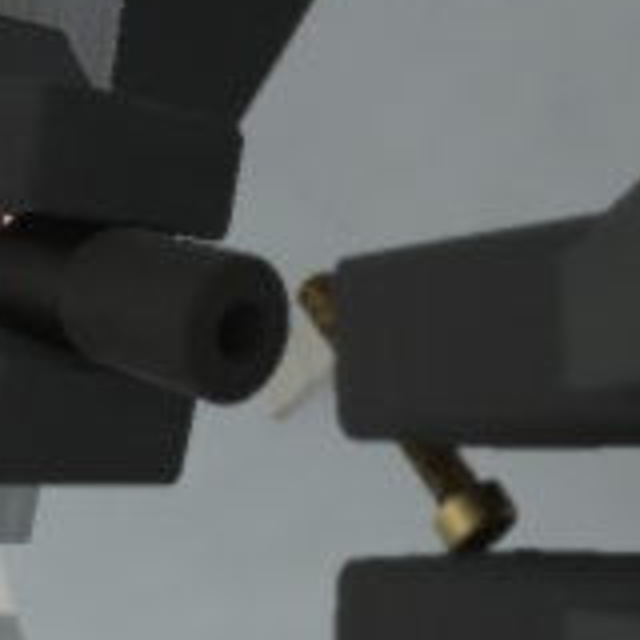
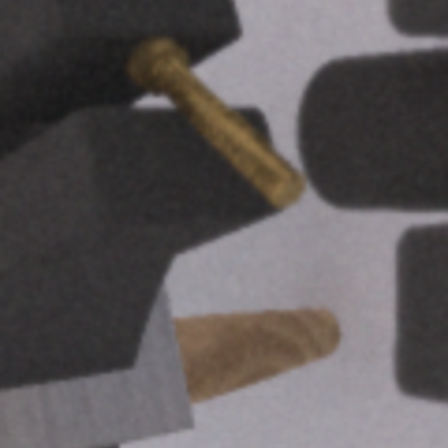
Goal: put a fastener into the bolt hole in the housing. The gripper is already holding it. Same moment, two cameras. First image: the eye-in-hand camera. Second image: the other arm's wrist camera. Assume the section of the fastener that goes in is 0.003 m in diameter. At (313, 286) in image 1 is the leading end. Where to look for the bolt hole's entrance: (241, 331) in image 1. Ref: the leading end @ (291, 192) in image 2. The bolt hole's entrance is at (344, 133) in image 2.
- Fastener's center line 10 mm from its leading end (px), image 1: (399, 406)
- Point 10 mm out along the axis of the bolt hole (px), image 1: (355, 366)
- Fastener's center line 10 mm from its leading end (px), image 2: (215, 119)
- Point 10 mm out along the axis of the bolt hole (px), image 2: (245, 137)
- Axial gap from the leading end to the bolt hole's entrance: 5 mm
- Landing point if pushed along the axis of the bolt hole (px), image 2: (346, 193)
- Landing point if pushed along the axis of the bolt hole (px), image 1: (253, 271)

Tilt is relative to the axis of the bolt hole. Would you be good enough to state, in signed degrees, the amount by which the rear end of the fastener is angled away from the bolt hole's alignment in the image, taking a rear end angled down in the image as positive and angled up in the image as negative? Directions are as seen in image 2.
-34°

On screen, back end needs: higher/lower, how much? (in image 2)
Lower, 34°

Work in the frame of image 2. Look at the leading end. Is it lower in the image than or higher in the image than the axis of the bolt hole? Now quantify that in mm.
4 mm lower

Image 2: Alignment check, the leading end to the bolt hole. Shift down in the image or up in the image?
Up
